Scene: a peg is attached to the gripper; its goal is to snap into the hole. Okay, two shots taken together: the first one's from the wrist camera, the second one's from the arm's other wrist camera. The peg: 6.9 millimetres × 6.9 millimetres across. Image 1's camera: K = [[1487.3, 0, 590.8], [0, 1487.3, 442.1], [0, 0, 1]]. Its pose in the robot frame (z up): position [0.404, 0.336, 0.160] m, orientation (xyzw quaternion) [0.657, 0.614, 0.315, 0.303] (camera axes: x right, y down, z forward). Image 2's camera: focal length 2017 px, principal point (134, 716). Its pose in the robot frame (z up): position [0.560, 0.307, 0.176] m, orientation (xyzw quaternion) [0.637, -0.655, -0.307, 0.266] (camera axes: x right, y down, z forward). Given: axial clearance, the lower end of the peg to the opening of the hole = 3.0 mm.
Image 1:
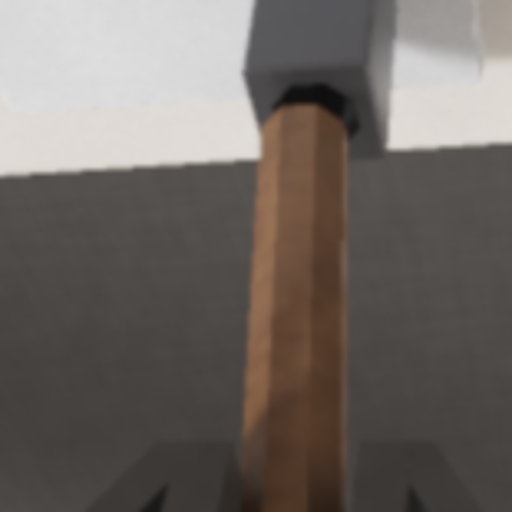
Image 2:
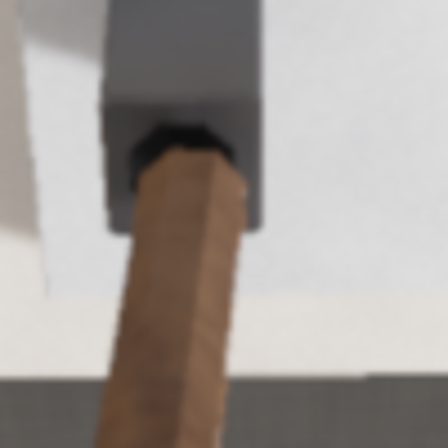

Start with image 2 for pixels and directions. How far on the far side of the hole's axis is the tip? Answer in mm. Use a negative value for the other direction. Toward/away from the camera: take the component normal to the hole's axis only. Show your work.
Image 2: tip at (192, 197), hole at (182, 170)
Image 1: tip at (304, 138), hole at (316, 117)
Let g be the gap along the axis, d the offset away from image 2's camera, and s the offset to the right in image 2
s ≈ 0.8 mm
In image 2 it looks 1.7 mm out along the axis: 0.54 g + 0.84 d = 1.7
In image 1 it looks 1.9 mm out along the axis: 0.64 g - 0.75 d + 0.16 s = 1.9
Solving: g = 2.9 mm, d = 0.1 mm
Final answer: 0.1
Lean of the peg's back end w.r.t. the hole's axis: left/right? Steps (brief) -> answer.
Tip at (192, 197)
20 mm back along its center line: (165, 390)
If it were straight, that would be at (185, 390)
The difference has a component of 19.8 px left
At about 16.98 px/mm, that's 19.8 / 16.98 = 1.2 mm
Its back end leans asin(1.2 / 20) = 3° that way, so its tip points right
Final answer: left
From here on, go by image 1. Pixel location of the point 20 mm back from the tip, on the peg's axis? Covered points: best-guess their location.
(299, 310)
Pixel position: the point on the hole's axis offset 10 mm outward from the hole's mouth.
(307, 196)
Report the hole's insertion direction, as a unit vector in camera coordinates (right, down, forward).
[-0.04, -0.78, 0.62]
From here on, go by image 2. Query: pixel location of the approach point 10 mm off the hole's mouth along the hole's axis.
(178, 258)
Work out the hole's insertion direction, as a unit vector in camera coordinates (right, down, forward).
[0.04, -0.74, 0.67]
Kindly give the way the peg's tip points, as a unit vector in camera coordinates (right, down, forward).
[0.10, -0.74, 0.67]
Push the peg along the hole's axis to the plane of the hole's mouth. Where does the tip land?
(193, 172)
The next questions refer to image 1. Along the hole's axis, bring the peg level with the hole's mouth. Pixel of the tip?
(307, 115)
